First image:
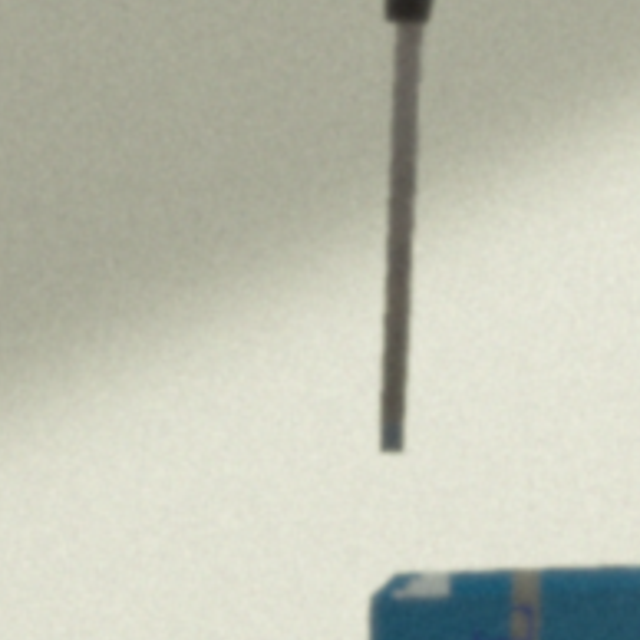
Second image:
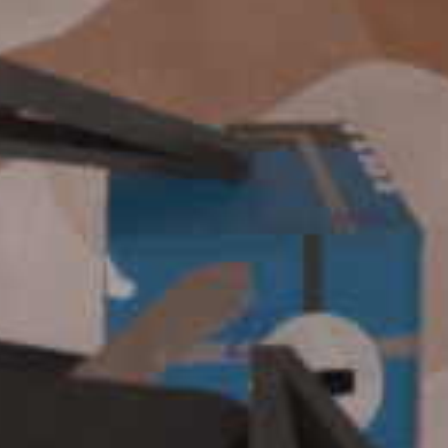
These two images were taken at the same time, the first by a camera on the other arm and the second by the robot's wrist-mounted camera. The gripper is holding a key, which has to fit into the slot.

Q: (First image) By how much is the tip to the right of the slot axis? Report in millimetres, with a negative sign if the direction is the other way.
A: -12.6
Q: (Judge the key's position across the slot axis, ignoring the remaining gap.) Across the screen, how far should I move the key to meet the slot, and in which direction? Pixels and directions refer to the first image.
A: 12.6 mm to the right
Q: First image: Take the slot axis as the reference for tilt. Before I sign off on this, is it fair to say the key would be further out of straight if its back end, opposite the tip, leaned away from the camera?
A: No
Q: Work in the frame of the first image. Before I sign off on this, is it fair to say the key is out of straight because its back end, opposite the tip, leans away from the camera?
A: No
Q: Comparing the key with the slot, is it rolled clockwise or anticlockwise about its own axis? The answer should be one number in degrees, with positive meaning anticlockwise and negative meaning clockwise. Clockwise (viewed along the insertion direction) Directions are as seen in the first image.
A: 0
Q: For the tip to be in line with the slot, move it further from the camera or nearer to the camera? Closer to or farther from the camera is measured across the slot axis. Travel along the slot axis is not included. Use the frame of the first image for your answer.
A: Further
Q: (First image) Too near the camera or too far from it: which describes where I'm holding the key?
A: Too near the camera.
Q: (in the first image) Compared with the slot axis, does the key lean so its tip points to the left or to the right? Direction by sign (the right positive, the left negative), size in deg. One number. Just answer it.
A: -1
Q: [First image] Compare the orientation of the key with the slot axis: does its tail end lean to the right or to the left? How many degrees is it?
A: Right, 1°
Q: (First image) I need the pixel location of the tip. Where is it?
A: [392, 449]
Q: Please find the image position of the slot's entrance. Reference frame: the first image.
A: [556, 567]
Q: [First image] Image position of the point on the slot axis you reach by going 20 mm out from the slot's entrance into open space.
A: [560, 313]
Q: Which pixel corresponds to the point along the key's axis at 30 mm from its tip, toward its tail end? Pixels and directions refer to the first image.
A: [409, 50]
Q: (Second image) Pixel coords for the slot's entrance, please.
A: [316, 383]
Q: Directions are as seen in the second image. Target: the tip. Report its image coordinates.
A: [238, 273]
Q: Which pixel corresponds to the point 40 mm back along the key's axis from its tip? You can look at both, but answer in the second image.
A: [63, 435]
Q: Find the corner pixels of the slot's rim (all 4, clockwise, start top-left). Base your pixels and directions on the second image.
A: [277, 371], [355, 368], [354, 394], [276, 397]
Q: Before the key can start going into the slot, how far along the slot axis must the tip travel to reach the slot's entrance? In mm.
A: 8.8 mm
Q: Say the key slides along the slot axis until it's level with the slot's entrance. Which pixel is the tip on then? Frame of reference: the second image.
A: [231, 247]
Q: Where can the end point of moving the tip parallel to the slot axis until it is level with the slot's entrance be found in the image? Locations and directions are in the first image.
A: [387, 572]
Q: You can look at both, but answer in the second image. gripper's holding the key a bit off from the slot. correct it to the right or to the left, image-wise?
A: to the right
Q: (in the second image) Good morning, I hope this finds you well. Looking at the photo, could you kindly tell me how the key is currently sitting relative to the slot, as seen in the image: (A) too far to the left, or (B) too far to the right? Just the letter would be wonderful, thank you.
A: A
